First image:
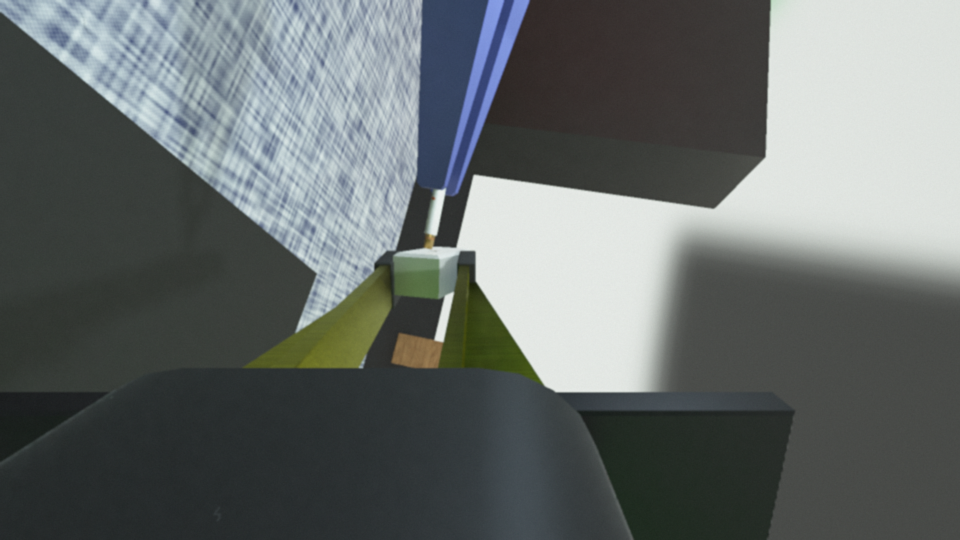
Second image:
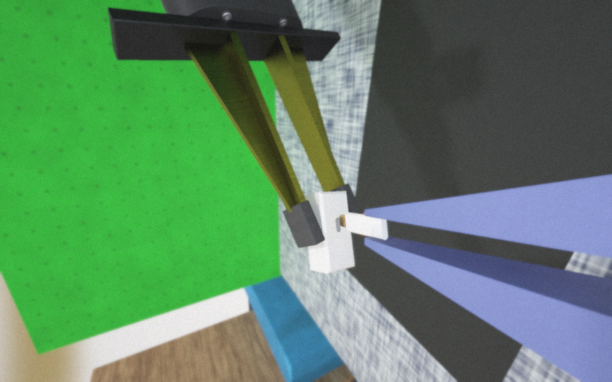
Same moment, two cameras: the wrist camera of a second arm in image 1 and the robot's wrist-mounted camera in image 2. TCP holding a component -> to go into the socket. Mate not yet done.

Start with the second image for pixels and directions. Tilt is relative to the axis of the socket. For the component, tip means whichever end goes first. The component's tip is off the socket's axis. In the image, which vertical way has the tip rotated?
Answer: Up

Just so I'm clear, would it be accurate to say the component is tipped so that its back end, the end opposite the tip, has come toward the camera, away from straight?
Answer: Yes

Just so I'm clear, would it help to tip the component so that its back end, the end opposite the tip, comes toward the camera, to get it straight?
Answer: No

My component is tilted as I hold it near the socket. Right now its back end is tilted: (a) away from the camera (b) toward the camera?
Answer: b

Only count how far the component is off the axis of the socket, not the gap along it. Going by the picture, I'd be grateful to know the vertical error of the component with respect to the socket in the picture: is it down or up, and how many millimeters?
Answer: Up, 2.2 mm

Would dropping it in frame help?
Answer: Yes

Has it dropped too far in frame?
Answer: No

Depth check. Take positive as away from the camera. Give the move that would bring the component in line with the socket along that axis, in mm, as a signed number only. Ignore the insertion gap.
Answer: -1.4

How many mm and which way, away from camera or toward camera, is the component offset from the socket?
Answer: 1.4 mm away from the camera.
